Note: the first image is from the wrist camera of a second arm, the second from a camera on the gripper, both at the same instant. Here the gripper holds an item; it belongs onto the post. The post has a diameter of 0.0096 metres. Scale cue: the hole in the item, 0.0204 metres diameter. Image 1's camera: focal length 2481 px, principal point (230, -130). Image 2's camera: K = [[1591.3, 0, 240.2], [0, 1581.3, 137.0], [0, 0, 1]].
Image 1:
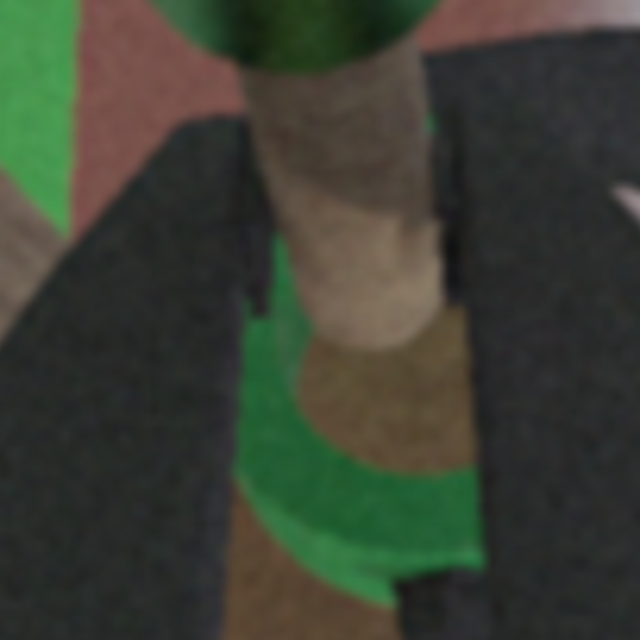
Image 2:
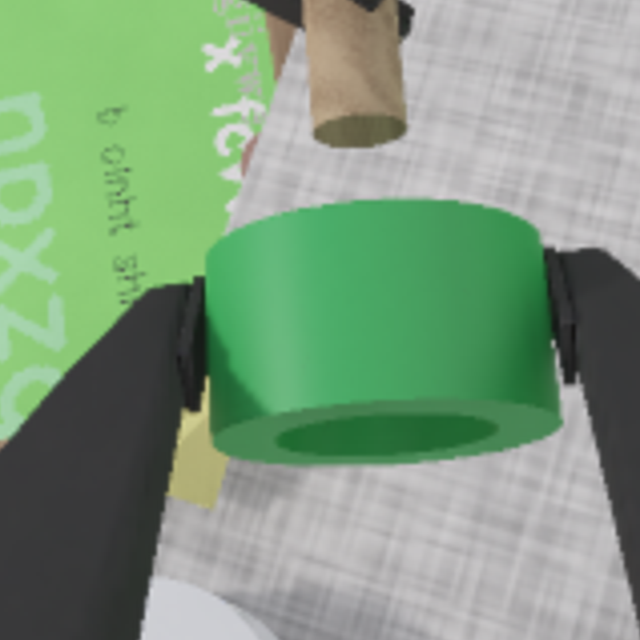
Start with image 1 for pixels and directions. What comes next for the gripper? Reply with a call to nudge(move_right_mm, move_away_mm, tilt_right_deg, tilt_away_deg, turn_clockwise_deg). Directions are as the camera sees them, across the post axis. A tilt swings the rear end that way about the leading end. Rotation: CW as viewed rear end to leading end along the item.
nudge(-2.9, -0.1, 0, 0, 0)
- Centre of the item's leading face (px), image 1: (421, 327)
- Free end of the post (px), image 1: (369, 276)
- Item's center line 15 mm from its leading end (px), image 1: (430, 385)
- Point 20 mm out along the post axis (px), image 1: (386, 360)
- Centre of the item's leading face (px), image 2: (372, 252)
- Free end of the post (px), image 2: (359, 131)
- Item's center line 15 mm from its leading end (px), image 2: (383, 408)
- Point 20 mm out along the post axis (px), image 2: (375, 325)
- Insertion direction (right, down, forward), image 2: [-0.05, -0.93, 0.37]
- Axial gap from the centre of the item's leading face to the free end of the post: 13.6 mm
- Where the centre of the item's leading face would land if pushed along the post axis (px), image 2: (361, 121)
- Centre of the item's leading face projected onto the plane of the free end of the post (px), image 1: (413, 268)
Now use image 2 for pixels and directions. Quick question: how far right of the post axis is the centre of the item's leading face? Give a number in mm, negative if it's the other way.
0.2
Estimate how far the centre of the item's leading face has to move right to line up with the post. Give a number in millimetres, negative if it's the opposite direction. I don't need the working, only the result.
-0.2
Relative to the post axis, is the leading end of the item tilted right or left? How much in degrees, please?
Right, 0.3°
